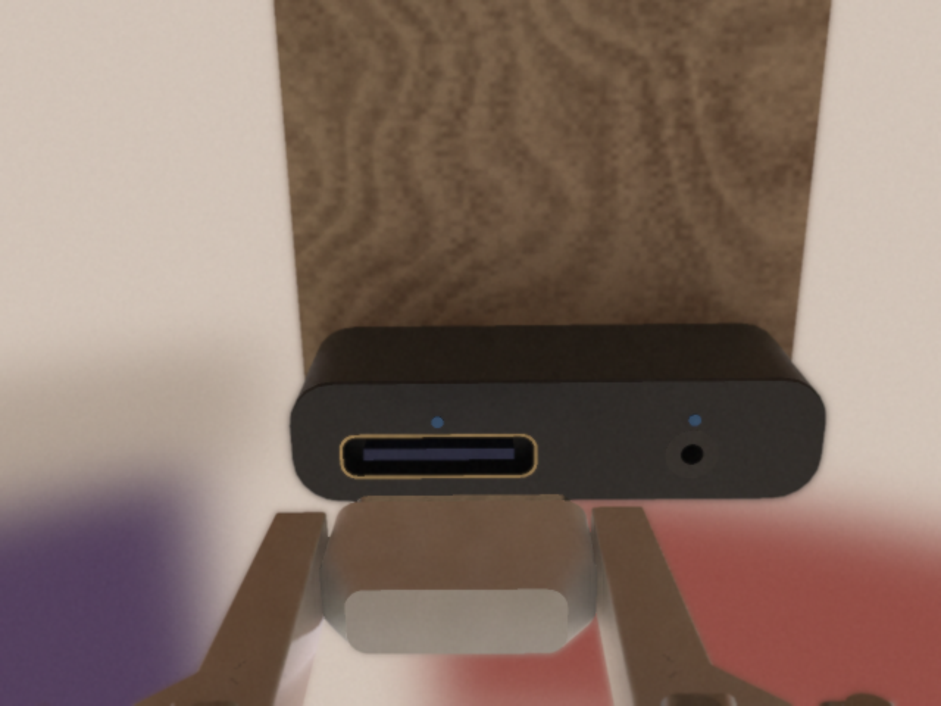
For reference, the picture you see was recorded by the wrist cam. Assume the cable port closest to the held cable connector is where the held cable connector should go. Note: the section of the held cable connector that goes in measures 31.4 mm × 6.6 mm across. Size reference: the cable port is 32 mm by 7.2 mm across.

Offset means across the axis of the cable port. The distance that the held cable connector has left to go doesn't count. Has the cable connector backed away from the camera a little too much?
No
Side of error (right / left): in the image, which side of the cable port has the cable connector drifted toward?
Right
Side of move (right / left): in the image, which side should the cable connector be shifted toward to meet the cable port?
Left
